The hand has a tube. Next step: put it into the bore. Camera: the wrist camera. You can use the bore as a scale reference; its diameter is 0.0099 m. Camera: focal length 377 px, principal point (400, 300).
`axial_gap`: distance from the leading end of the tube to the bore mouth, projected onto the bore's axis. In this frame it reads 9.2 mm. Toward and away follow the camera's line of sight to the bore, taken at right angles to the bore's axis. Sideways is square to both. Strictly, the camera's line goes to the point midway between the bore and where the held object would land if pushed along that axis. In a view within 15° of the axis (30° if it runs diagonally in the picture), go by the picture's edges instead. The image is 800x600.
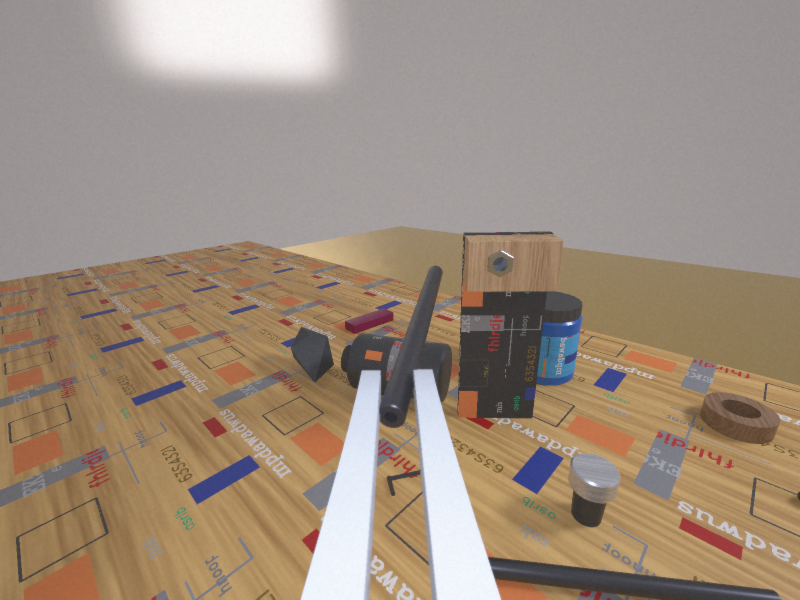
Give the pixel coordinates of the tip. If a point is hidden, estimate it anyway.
(435, 272)
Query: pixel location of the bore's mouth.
(500, 264)
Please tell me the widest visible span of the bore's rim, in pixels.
15
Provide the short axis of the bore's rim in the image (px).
14
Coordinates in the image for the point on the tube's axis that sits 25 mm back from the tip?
(431, 286)
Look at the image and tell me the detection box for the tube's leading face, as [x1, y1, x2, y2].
[428, 265, 442, 279]
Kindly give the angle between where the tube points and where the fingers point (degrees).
13
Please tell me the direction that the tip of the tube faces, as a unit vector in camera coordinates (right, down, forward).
[0.19, -0.40, 0.90]
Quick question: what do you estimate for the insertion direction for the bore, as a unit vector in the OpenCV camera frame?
[0.06, -0.34, 0.94]
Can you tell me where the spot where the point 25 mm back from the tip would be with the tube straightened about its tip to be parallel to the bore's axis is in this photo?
(436, 284)
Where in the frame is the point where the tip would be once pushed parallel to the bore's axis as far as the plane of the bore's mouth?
(435, 268)
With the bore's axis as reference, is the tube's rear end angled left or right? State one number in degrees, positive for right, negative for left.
-9
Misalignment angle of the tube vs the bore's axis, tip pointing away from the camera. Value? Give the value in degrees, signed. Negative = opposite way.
0
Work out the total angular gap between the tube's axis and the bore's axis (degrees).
9
